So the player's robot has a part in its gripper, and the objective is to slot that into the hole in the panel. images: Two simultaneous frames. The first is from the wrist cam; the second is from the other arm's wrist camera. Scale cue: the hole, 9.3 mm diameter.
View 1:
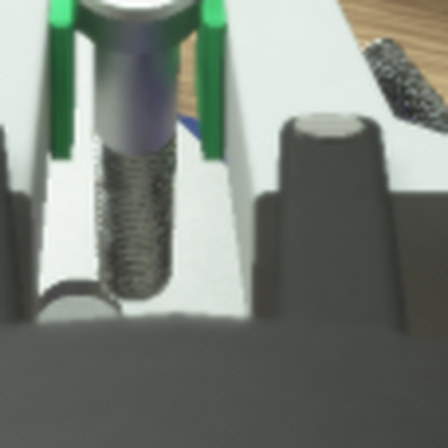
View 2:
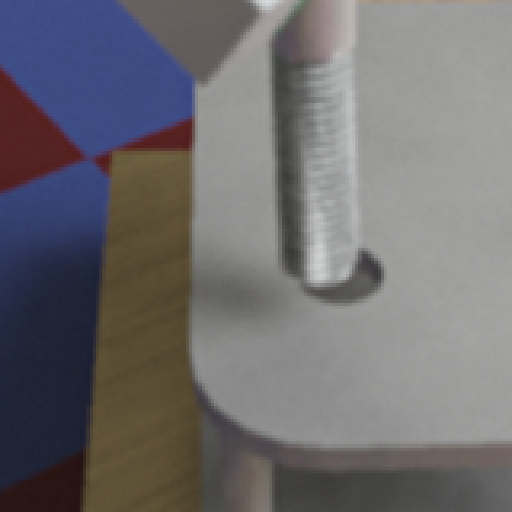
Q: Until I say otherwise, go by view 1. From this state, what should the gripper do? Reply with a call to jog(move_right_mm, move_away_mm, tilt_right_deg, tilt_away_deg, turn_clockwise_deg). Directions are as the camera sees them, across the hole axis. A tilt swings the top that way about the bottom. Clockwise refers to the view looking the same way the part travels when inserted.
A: jog(-5.7, -1.1, 0, 2, 0)
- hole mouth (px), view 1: (78, 315)
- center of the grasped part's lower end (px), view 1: (133, 271)
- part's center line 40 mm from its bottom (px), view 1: (136, 31)
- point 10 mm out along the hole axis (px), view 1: (76, 261)
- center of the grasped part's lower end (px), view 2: (318, 261)
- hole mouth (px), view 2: (339, 273)
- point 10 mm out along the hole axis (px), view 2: (341, 200)
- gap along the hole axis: 6.5 mm
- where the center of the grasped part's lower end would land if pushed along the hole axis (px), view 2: (317, 308)
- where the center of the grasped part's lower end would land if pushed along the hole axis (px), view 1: (133, 305)
